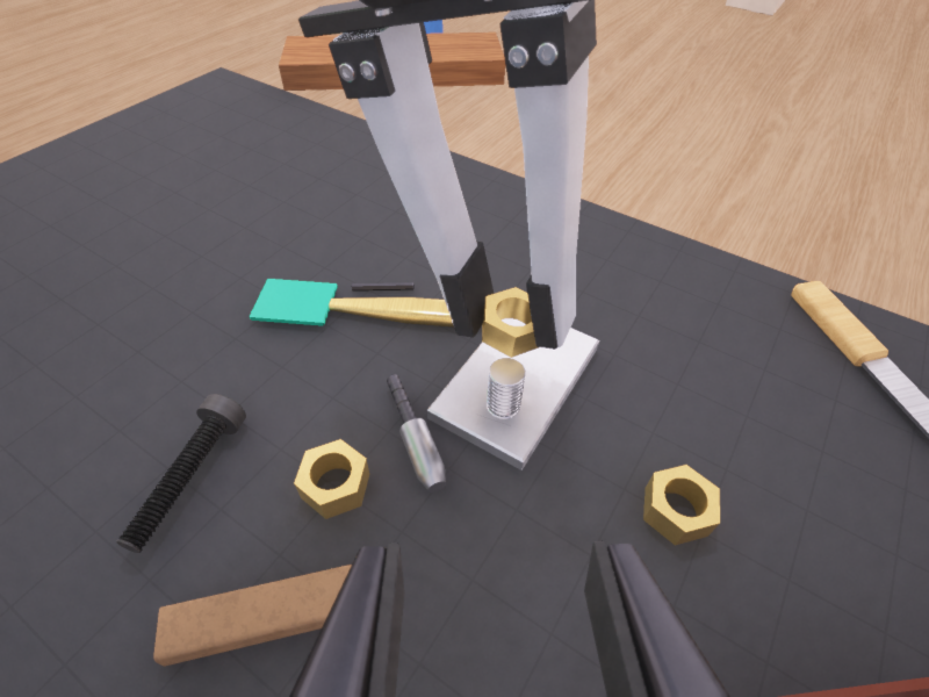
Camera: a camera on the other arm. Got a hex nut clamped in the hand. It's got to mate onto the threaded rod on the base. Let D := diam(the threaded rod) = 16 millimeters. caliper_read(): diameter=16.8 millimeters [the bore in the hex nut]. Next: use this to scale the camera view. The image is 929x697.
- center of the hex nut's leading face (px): (511, 332)
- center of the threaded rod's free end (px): (507, 370)
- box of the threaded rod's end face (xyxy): [490, 357, 524, 384]
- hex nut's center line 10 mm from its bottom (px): (514, 317)
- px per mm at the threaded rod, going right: 2.4
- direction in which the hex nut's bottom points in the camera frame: [-0.07, 0.64, 0.77]
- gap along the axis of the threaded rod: 1.4 mm
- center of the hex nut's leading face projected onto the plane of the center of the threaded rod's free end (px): (510, 334)
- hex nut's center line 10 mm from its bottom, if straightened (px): (513, 316)
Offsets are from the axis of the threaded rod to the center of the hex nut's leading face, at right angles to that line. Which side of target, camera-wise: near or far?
Far.
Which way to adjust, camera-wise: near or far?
Near.
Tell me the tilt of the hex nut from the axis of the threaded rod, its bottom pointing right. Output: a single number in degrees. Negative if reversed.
-3.4
